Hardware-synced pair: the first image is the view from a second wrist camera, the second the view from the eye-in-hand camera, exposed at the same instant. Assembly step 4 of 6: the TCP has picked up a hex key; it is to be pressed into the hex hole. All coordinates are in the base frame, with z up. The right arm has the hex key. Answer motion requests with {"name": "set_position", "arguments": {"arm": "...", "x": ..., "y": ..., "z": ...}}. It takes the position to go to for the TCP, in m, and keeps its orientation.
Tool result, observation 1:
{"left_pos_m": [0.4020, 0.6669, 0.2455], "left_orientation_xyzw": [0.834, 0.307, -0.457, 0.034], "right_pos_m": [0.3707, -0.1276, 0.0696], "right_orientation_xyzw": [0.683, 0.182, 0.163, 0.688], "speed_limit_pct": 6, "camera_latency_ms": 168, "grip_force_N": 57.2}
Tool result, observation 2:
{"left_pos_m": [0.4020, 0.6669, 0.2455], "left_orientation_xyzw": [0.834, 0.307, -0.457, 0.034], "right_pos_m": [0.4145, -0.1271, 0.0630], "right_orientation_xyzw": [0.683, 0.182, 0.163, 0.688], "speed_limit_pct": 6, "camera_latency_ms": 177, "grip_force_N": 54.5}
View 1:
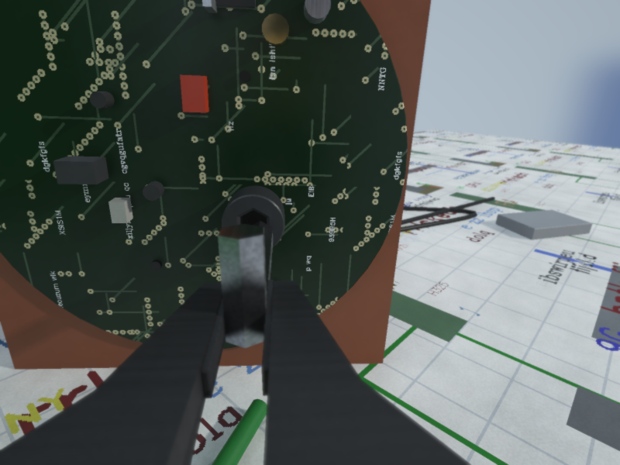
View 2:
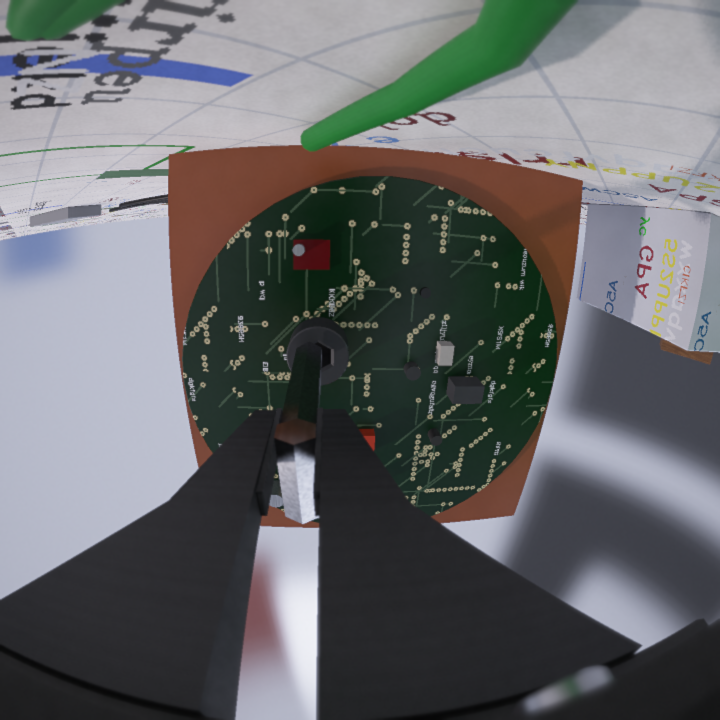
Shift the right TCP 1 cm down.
{"name": "set_position", "arguments": {"arm": "right", "x": 0.4145, "y": -0.1271, "z": 0.0530}}
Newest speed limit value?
6%
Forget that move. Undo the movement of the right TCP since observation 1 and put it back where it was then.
{"name": "set_position", "arguments": {"arm": "right", "x": 0.3707, "y": -0.1276, "z": 0.0696}}
